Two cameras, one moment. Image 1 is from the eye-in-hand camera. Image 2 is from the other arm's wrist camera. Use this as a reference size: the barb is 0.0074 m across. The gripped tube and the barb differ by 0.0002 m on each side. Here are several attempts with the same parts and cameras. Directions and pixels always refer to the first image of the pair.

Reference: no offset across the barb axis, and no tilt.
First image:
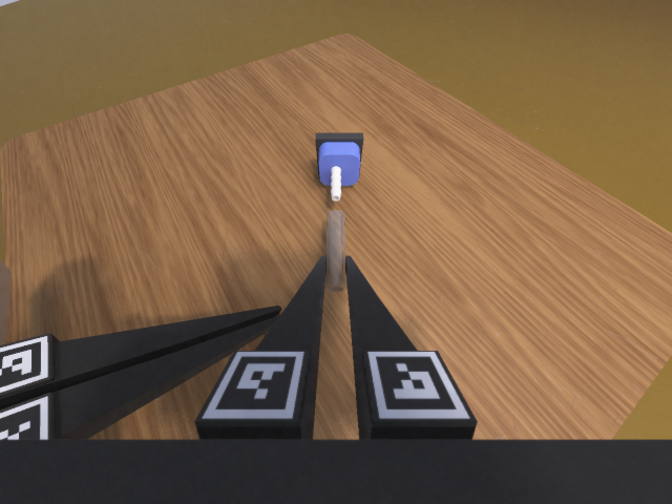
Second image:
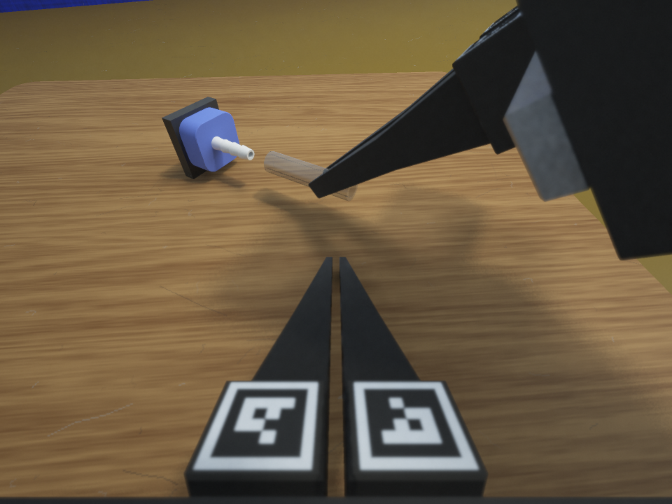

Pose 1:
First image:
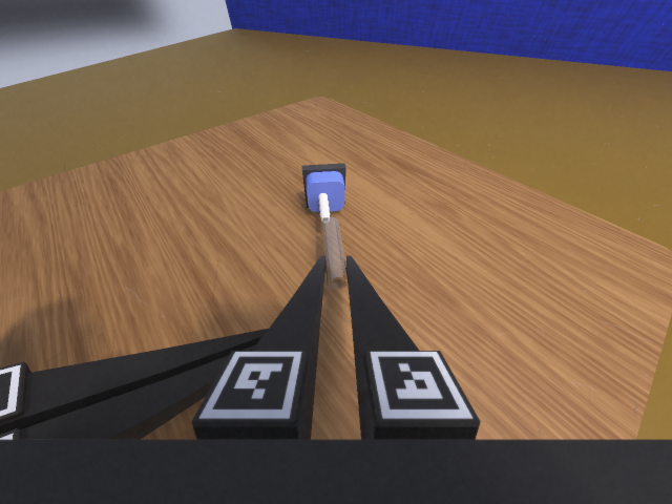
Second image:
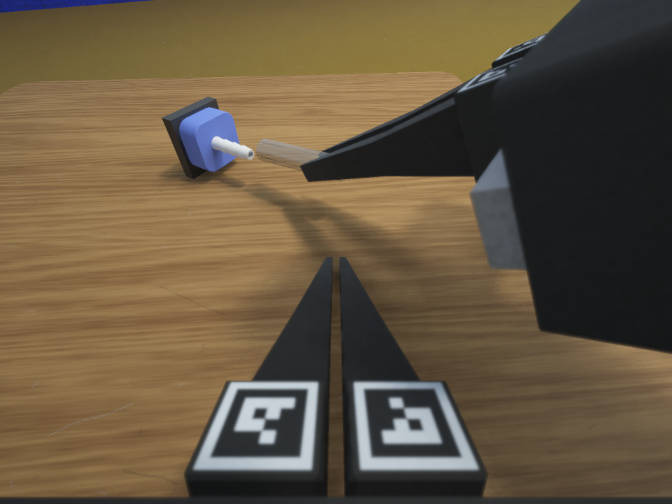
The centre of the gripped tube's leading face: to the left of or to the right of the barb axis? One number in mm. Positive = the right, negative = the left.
2.9

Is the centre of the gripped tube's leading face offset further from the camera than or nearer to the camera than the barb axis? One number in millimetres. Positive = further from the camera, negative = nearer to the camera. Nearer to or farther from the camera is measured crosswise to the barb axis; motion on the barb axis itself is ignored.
-3.7

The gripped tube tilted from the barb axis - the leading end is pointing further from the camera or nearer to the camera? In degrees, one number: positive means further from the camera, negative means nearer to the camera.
5
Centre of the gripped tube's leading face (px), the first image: (330, 223)
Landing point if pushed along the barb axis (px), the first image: (329, 215)
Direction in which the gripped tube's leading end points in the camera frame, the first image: [-0.10, -0.73, 0.68]
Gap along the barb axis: 7.4 mm

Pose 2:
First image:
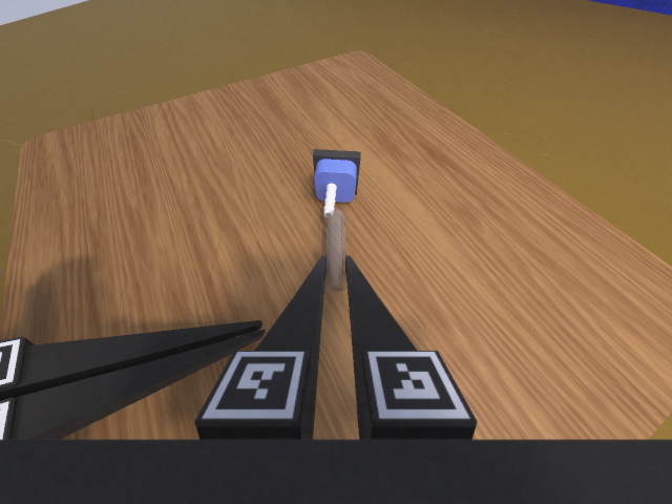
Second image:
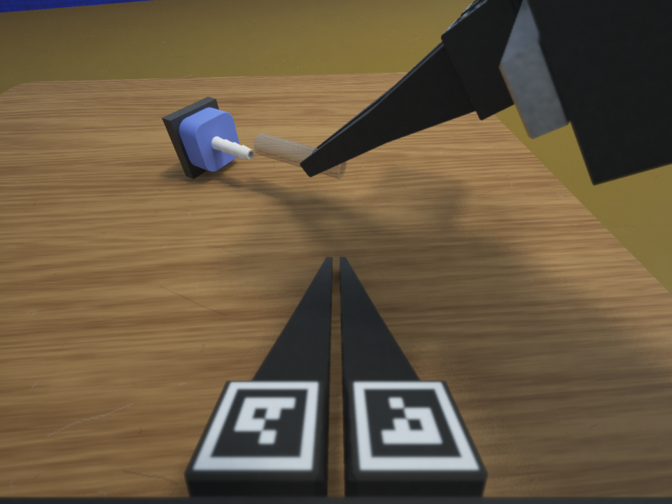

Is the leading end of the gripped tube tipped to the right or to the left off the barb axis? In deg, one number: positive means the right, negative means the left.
-5

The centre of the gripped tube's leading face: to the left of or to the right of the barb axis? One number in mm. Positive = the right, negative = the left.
5.0

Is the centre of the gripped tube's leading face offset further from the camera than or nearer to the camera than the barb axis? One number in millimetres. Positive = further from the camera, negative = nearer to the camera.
-5.5

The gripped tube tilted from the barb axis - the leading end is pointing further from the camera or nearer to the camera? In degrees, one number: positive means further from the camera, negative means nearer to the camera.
-1
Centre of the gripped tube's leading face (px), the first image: (335, 214)
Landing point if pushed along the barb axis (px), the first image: (336, 211)
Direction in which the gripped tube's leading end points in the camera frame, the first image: [0.00, -0.89, 0.46]
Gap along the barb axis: 3.1 mm

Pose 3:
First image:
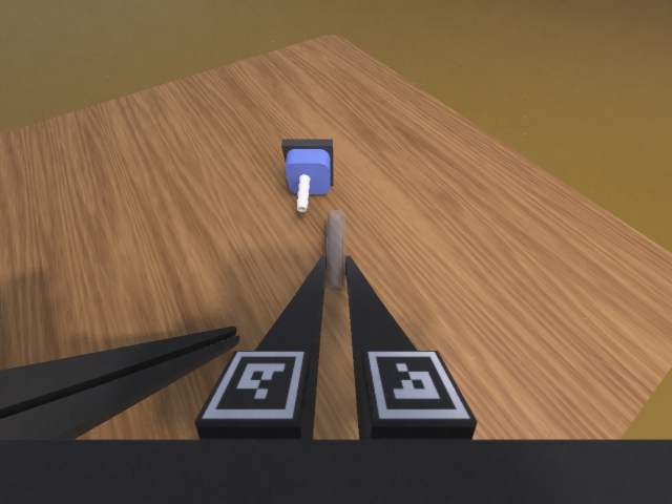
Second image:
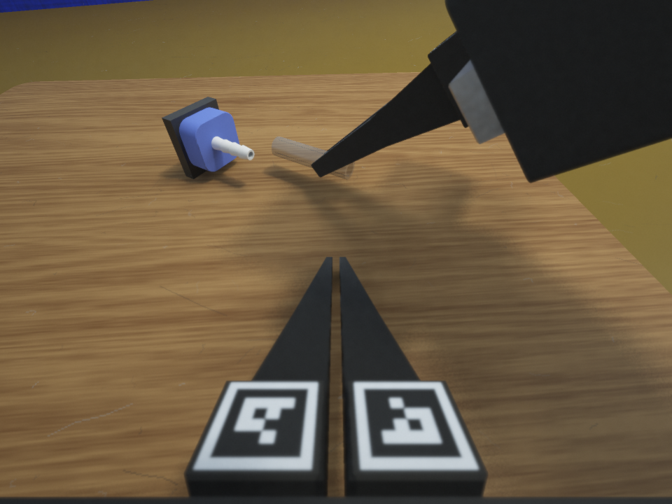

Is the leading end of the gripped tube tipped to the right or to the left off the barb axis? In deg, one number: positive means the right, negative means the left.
0

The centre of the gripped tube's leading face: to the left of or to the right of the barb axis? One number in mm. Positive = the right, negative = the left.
22.2

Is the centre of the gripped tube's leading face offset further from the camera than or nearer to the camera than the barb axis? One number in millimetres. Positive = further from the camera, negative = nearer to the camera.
2.7

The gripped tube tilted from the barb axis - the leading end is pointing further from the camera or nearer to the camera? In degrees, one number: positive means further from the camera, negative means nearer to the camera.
0
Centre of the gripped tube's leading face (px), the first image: (336, 215)
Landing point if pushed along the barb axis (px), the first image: (336, 214)
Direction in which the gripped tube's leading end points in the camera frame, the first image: [0.01, -0.88, 0.47]
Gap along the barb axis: 0.8 mm

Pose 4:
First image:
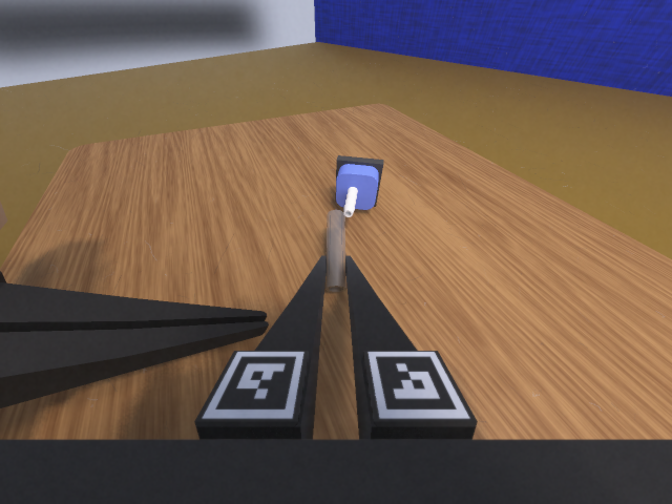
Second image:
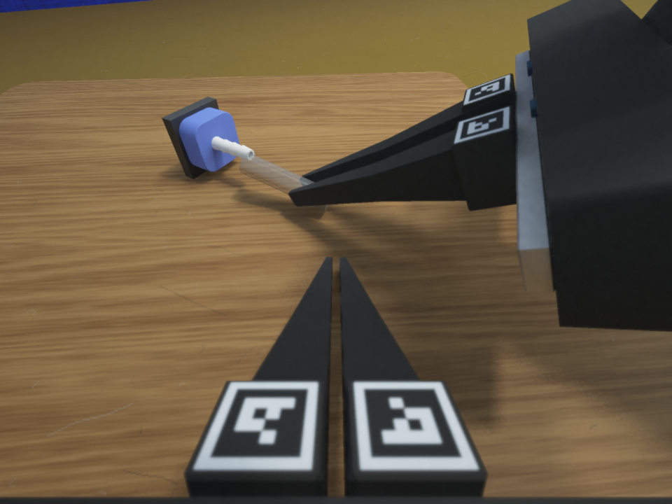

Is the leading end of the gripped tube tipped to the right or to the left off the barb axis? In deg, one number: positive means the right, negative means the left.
-11

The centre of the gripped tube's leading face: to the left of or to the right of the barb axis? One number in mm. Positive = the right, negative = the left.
-7.6

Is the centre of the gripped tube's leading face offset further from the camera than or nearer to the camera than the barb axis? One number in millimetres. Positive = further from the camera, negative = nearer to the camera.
1.2

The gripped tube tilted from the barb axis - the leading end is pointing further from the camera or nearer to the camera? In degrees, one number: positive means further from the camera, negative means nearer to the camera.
-13
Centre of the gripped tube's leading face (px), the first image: (335, 214)
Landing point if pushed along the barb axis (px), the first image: (336, 212)
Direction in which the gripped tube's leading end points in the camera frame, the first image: [0.00, -0.89, 0.46]
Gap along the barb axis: 2.4 mm
